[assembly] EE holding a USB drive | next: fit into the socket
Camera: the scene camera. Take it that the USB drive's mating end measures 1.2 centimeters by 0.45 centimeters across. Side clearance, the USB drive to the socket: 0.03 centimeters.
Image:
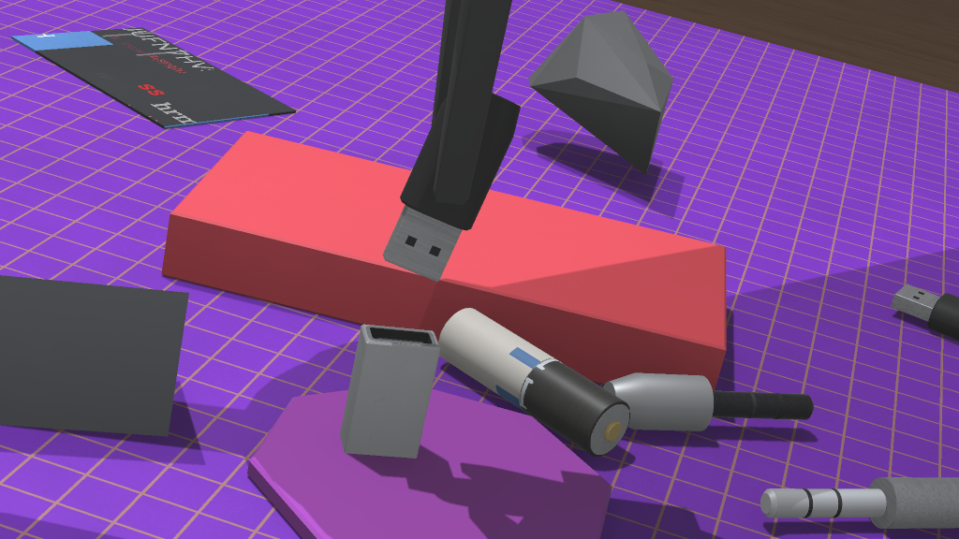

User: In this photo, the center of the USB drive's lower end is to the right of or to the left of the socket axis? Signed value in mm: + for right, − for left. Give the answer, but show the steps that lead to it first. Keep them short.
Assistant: Bottom at (410, 269), socket at (401, 335)
Gap along the axis ≈ 15.7 mm
Pushed straight in, it lands at (396, 337)
Its miss has a component of 4.5 px left
Scale that way ≈ 4.87 px/mm
Offset = 4.5 / 4.87 = 0.9 mm
Final answer: -0.9
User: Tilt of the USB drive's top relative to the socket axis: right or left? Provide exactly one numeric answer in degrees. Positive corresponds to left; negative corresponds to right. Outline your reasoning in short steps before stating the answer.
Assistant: Bottom at (410, 269)
10 mm back along its center line: (430, 224)
If it were straight, that would be at (419, 223)
The difference has a component of 10.9 px right
At about 5.01 px/mm, that's 10.9 / 5.01 = 2.2 mm
Its top leans asin(2.2 / 10) = 13° that way, so its bottom points left
Final answer: -13
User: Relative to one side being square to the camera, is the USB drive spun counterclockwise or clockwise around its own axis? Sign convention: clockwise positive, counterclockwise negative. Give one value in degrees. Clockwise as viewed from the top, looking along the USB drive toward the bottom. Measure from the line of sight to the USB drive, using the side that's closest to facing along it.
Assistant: -12
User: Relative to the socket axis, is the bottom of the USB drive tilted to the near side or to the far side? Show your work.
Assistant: If it were straight, the USB drive would be seen about 67° from end-on
It's seen about 80° from end-on
Its top leans 80 - 67 = 13° to the far side, so its bottom points to the near side
Final answer: near side
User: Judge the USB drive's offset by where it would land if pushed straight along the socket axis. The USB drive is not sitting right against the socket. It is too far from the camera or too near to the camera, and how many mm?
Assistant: Too near to the camera, by 1.4 mm.
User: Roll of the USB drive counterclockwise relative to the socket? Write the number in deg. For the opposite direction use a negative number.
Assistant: -6
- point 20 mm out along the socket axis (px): (419, 248)
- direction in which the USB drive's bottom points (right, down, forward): [-0.41, 0.90, 0.15]
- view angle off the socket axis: 64°
